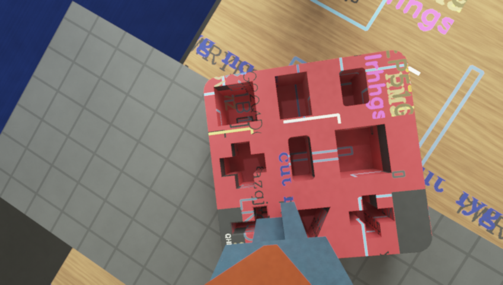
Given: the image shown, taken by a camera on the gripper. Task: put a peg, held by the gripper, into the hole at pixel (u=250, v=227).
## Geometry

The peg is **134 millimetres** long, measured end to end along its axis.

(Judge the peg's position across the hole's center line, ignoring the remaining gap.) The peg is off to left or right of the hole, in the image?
Right

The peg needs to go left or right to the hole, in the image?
Left

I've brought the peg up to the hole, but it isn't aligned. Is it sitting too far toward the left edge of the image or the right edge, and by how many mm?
The right edge, 20.7 mm

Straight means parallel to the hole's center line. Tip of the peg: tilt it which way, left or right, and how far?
2° to the right

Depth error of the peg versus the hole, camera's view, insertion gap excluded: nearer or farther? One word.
nearer
